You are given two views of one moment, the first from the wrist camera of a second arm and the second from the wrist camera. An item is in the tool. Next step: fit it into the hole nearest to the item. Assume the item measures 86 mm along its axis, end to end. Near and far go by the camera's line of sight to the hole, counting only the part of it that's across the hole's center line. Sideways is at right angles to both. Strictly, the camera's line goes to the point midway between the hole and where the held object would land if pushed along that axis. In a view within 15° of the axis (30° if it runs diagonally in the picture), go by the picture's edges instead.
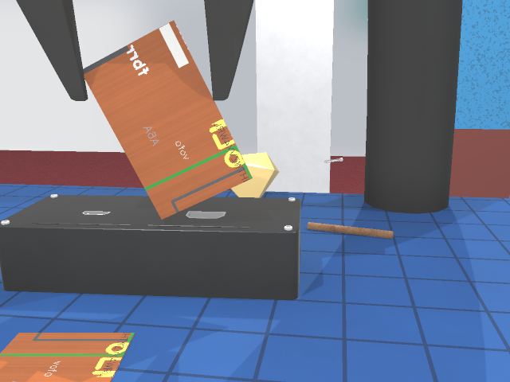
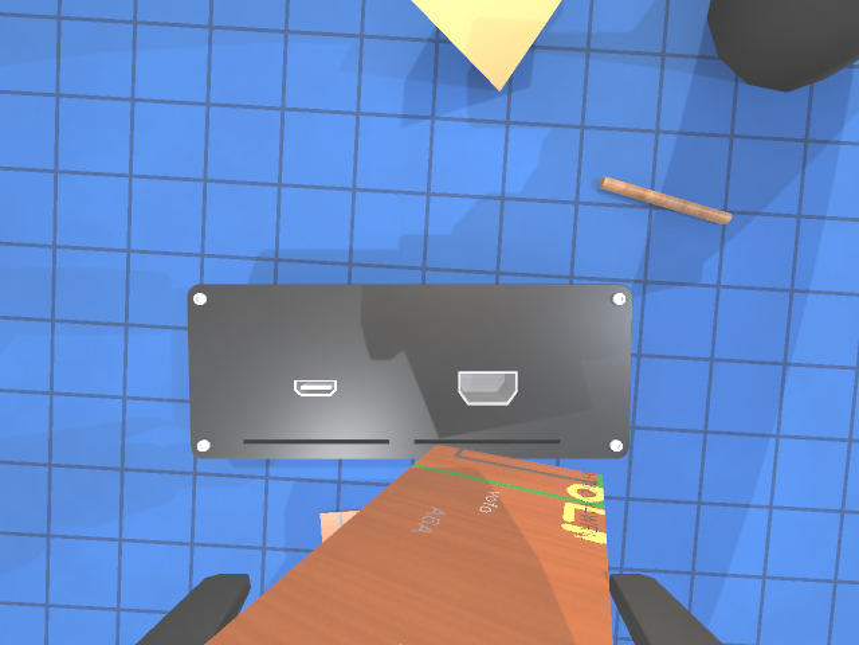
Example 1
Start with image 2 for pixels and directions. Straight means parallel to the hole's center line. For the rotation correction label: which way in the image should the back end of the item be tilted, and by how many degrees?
Right, 23°
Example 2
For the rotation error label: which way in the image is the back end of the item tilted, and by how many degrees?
Left, 23°
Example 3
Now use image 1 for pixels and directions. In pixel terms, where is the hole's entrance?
(197, 226)
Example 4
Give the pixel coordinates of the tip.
(206, 199)
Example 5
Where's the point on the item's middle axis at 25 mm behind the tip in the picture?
(184, 156)
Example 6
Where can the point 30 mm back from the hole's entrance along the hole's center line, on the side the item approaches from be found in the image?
(195, 171)
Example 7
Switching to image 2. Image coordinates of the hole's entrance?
(487, 441)
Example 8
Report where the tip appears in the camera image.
(511, 459)
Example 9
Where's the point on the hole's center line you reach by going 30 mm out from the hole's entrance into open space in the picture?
(505, 481)
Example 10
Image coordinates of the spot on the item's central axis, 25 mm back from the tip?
(491, 496)
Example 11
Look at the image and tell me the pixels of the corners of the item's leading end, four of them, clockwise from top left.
(440, 444), (597, 473), (597, 476), (440, 447)
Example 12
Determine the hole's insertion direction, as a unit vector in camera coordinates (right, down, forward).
[0.00, -0.04, 1.00]
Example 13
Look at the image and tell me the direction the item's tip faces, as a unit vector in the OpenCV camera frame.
[0.43, -0.03, 0.90]
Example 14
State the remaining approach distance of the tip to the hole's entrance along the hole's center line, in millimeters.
15.0 mm
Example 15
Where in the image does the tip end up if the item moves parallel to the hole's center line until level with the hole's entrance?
(501, 441)
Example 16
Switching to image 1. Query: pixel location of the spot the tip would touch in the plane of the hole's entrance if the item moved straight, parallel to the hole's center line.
(207, 226)
